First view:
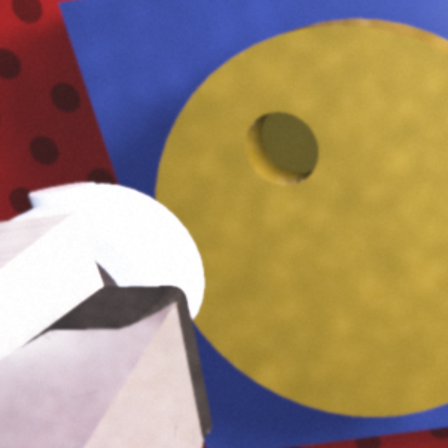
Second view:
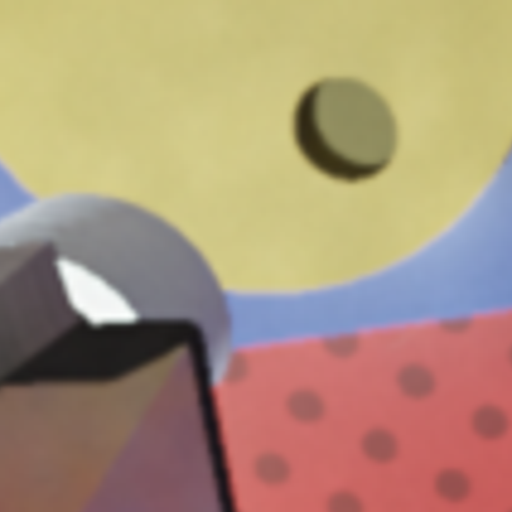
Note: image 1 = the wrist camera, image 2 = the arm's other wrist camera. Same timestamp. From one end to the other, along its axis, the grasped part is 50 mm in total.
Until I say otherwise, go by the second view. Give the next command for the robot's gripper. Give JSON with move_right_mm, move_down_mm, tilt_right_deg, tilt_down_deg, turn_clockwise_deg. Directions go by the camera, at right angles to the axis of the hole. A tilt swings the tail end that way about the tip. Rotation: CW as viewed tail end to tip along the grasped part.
{"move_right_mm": 0.1, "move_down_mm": -0.1, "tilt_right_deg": 0, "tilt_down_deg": 0, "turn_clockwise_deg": 0}
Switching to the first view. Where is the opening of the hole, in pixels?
(282, 149)
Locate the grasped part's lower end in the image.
(151, 245)
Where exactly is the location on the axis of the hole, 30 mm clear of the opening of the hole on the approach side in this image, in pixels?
(231, 186)
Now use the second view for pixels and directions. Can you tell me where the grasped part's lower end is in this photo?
(155, 277)
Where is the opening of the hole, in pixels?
(345, 130)
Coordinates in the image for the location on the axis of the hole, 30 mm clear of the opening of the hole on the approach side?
(272, 186)
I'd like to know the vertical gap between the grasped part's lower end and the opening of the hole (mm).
63.1
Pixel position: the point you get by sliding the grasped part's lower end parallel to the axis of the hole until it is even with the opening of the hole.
(344, 130)
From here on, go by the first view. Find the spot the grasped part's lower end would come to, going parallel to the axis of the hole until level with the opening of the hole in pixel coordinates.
(282, 148)
